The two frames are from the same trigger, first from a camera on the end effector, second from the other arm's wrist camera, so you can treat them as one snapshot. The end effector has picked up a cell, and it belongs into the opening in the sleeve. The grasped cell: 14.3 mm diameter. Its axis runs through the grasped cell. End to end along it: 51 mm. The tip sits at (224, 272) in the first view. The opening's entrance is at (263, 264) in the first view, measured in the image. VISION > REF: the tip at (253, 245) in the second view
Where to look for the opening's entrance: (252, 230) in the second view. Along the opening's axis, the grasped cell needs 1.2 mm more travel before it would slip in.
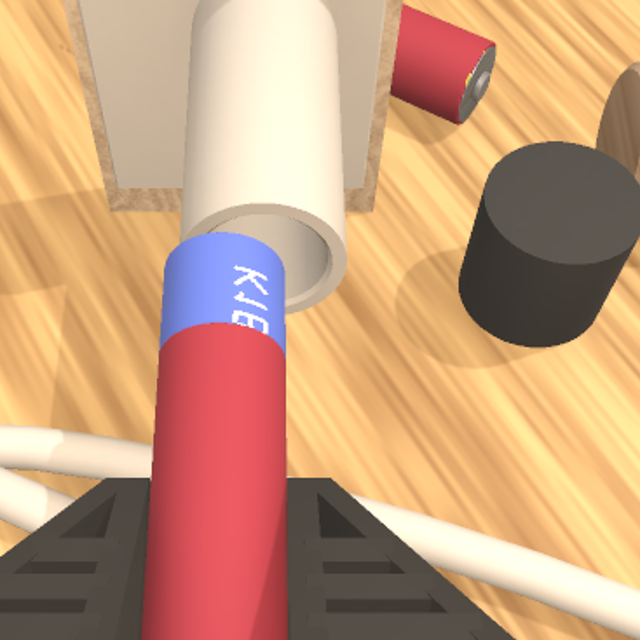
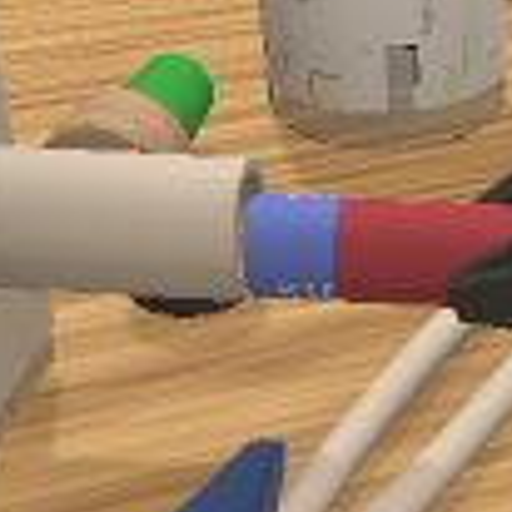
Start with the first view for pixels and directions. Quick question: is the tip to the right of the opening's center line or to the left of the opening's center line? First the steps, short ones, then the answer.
Tip at (224, 272), opening at (263, 264)
Gap along the axis ≈ 1.2 mm
Pushed straight in, it lands at (225, 264)
Its miss has a component of 37.9 px left
Scale that way ≈ 8.38 px/mm
Offset = 37.9 / 8.38 = 4.5 mm
So: Left
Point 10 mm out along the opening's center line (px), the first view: (262, 333)
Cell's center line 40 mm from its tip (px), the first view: (216, 589)
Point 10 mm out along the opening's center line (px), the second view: (322, 233)
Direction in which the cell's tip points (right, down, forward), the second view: [-1.00, -0.06, 0.06]
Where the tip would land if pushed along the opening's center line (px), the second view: (244, 244)

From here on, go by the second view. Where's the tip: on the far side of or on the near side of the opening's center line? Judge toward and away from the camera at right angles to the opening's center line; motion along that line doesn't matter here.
Near side

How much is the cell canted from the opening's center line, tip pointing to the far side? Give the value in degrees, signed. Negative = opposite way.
0
